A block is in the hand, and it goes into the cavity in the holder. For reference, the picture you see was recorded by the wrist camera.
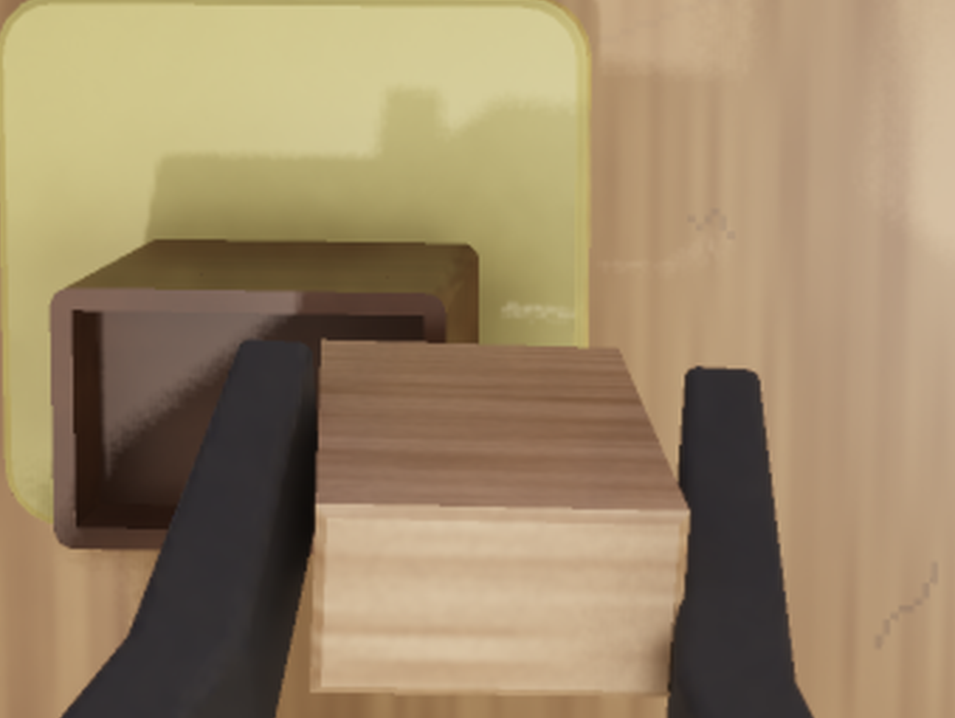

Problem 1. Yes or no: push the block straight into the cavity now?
No. Tilt the block's rear end 8° left and 6° up in the image, pivoting on its tip. Twist it 3° counterclockwise, as seen from its rear end. Move the block 16.7 mm left. Then slide it straight in.

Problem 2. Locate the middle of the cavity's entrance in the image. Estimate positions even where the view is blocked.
[247, 422]

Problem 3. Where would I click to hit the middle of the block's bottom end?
[466, 417]

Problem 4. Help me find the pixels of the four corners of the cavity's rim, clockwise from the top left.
[71, 310], [423, 315], [423, 534], [75, 527]

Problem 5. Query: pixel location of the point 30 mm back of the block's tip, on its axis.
[494, 576]

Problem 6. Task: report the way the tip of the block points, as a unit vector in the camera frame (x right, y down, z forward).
[-0.08, -0.23, 0.97]

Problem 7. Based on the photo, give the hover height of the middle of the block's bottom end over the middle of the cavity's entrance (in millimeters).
5.8 mm

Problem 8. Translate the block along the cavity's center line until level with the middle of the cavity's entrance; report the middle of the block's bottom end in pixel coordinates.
[473, 402]

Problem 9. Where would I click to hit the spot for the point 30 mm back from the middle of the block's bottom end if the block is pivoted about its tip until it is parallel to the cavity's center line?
[421, 522]
